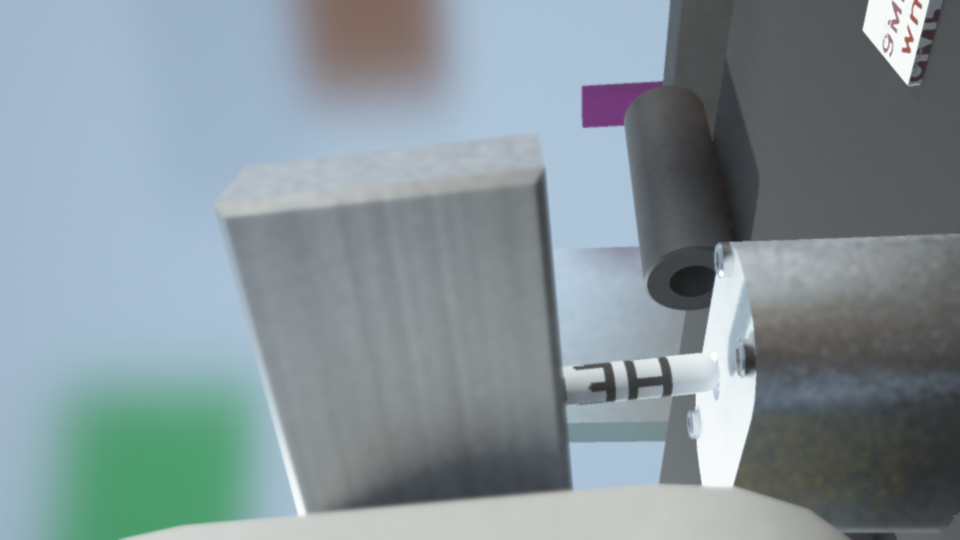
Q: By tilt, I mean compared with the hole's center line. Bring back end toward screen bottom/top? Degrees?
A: Toward screen top, 4°

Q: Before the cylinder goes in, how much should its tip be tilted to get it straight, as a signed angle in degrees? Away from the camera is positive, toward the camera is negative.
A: -6°

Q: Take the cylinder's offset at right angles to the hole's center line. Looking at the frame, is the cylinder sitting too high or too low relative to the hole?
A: Too high

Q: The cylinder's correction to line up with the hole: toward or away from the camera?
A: Away

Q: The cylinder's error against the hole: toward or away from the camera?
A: Toward
